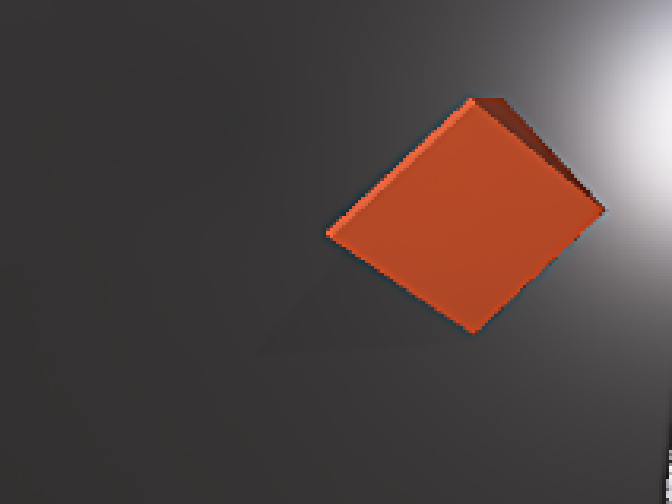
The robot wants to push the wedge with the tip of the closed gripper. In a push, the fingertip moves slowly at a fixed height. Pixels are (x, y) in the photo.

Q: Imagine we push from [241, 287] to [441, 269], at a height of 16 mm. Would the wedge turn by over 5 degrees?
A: Yes.
